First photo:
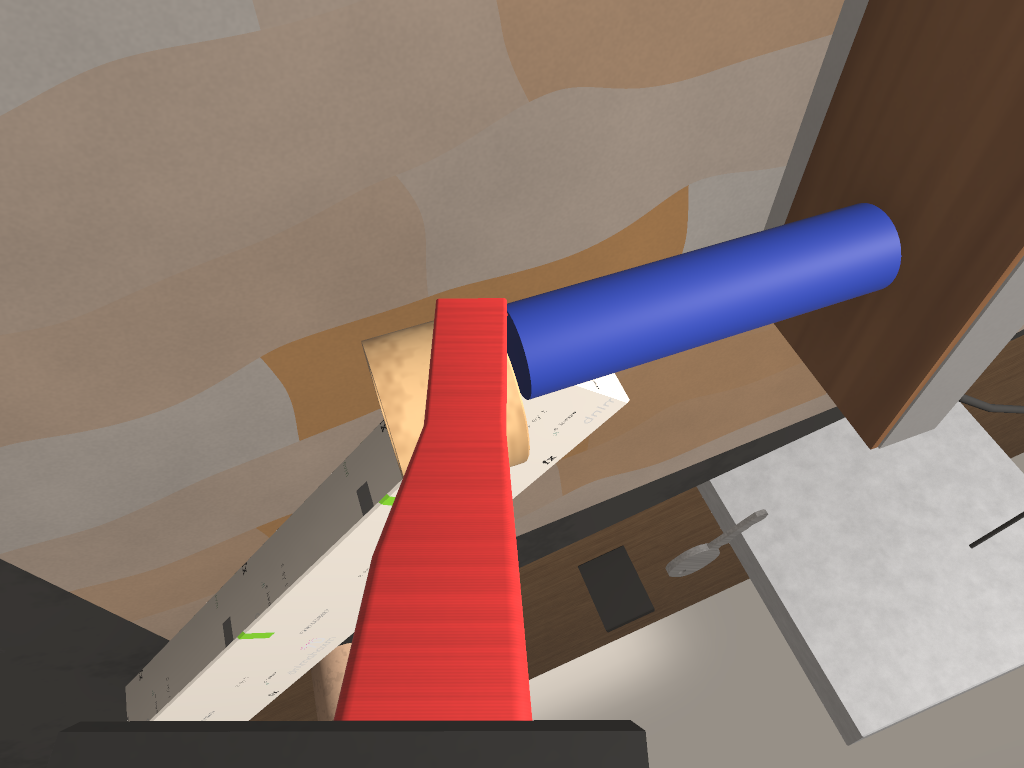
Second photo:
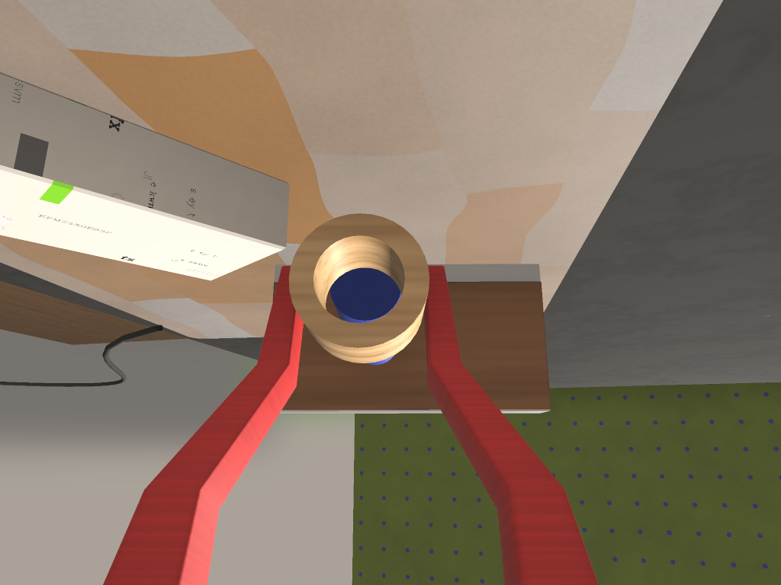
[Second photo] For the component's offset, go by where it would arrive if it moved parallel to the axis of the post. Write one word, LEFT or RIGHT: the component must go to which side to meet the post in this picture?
RIGHT

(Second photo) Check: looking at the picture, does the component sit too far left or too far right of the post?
Too far left

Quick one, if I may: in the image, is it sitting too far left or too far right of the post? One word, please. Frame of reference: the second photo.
left

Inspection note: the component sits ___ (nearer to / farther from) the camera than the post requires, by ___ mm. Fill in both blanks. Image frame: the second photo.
Nearer to, 5.4 mm

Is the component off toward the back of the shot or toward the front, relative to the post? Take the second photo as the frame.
Toward the front
